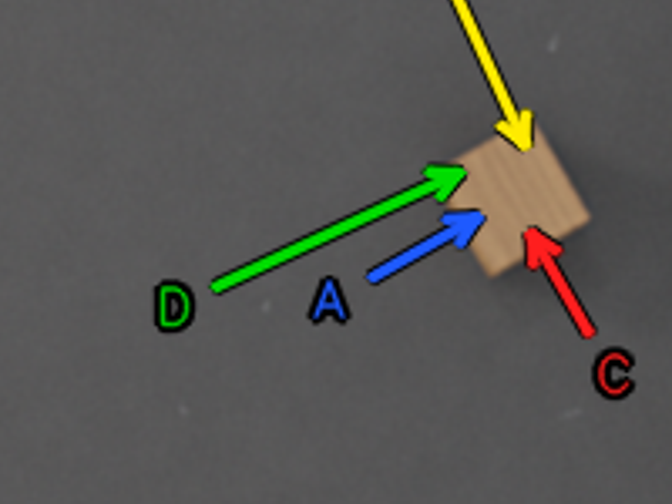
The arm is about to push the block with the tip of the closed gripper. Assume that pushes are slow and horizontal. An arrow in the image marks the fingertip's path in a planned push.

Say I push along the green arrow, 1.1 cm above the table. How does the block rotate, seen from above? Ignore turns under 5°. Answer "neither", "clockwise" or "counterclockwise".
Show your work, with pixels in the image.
The push goes from (216, 286) to (459, 172).
In the image, it goes mostly right.
The center of mass is at (510, 199).
The push's line passes above the center of mass.
Pushing right, above the center of mass, turns it clockwise.
Answer: clockwise
